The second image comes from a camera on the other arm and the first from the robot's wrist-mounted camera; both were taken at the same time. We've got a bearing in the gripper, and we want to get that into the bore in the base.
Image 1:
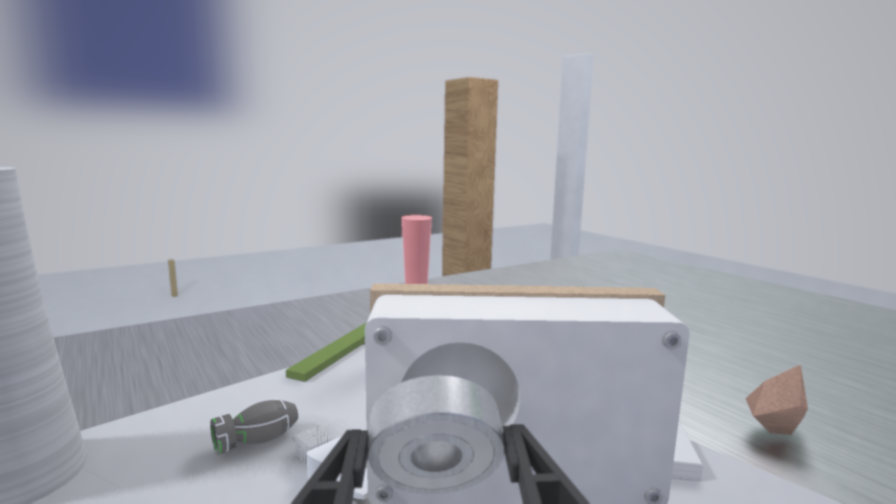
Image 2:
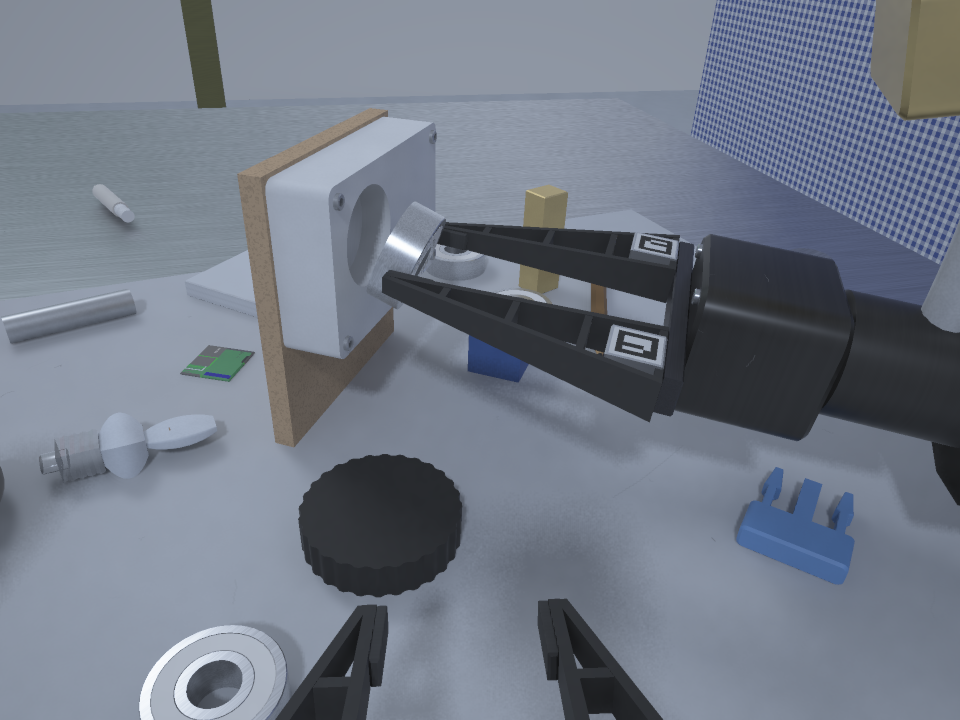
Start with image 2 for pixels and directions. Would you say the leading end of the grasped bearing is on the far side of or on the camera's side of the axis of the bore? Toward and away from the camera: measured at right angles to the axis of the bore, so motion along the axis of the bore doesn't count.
camera's side
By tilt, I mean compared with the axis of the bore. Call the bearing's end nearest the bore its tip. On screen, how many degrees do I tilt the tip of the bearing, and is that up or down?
19°, down
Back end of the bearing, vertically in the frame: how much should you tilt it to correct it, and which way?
19°, up
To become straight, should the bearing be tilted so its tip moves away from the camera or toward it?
It should be tilted so its tip moves away from the camera.
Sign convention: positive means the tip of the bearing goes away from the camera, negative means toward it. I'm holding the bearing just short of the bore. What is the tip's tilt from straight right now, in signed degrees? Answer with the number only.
-13
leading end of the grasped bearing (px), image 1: [434, 419]
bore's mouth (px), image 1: [459, 399]
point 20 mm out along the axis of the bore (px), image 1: [461, 435]
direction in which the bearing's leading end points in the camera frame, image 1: [-0.06, -0.58, 0.81]
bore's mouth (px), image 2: [369, 235]
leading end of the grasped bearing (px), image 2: [391, 248]
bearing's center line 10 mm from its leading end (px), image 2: [416, 261]
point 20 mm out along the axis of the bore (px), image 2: [420, 244]
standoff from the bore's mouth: 12.0 mm
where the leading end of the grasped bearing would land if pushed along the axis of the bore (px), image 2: [361, 242]
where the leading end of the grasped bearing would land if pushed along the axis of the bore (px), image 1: [435, 398]
